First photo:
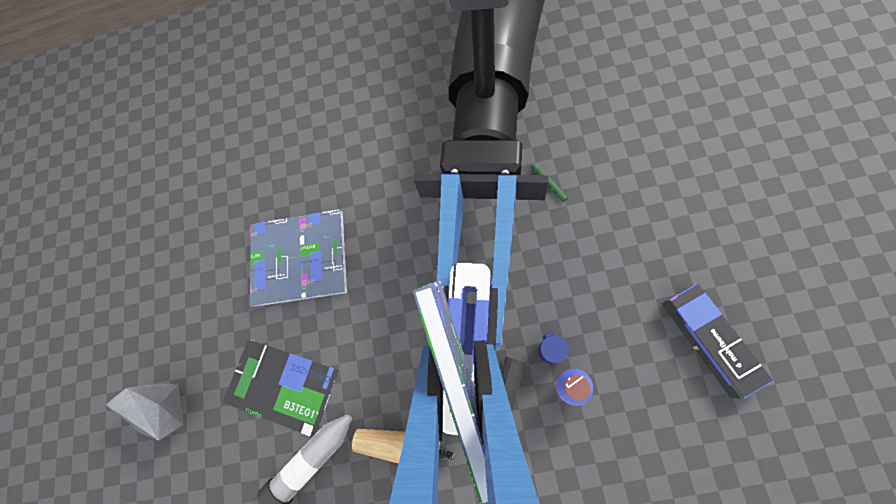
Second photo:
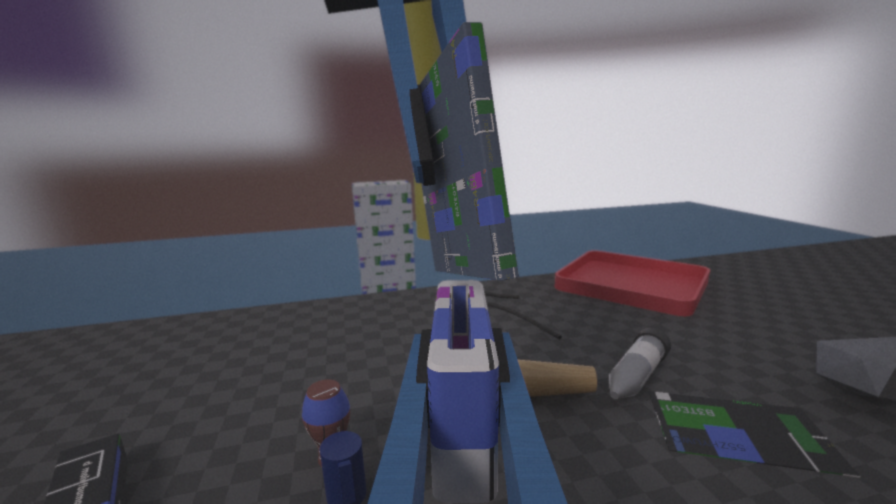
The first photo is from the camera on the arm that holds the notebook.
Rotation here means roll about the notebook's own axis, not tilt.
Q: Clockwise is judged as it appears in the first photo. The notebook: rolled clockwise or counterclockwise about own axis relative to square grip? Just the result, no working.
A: counterclockwise
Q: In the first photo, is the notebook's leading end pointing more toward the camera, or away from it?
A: away
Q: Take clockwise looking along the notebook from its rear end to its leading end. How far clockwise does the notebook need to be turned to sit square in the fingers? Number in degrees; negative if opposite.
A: 16
